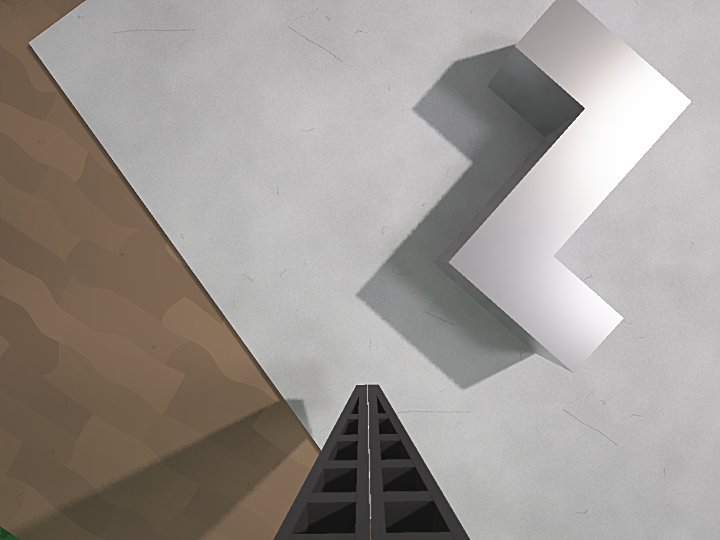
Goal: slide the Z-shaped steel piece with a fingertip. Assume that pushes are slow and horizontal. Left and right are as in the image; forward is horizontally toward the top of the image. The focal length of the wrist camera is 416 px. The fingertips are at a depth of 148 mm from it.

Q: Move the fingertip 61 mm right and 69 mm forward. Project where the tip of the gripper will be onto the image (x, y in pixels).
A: (540, 213)

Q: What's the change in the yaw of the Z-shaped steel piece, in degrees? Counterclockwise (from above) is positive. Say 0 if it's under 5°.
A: 0
